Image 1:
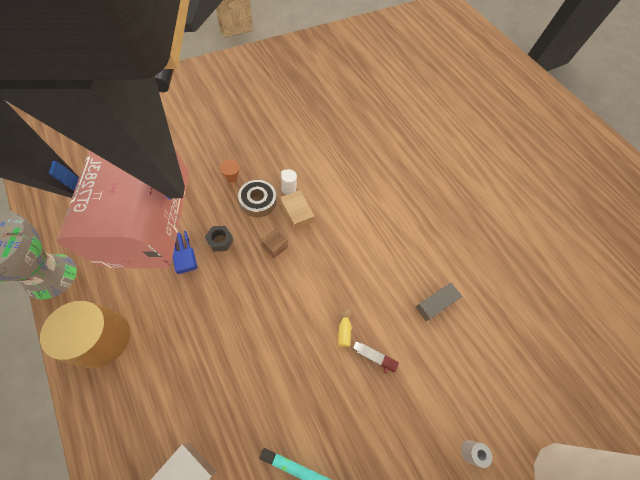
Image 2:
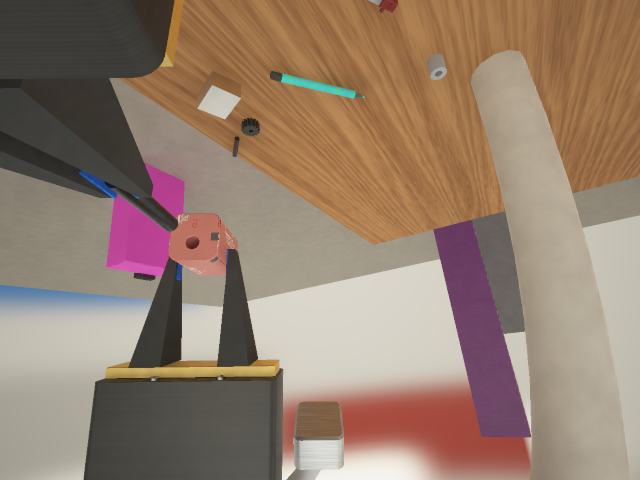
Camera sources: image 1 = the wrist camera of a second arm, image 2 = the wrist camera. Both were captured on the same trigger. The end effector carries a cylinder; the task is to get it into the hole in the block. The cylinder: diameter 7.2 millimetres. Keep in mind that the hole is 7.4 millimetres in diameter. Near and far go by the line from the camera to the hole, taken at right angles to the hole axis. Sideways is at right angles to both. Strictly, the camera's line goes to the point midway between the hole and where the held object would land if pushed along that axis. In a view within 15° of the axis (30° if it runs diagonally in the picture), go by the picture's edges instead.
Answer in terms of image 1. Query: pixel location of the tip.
(159,85)

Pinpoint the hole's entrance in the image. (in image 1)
(138,151)

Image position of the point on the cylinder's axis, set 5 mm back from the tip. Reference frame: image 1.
(161,76)

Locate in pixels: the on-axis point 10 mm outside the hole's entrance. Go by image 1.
(144,130)

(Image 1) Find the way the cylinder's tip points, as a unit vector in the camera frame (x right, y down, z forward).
[0.00, 0.91, -0.42]

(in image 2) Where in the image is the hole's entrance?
(192,242)

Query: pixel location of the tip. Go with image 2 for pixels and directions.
(170,224)

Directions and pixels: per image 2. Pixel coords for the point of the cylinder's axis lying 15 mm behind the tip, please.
(154,211)

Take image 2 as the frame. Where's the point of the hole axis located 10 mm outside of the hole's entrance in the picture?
(185,236)

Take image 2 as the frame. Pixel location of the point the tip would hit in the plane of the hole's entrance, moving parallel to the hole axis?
(196,245)

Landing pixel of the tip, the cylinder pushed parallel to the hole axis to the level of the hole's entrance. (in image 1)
(141,148)

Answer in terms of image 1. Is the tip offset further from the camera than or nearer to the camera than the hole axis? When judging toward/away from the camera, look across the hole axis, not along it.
Nearer
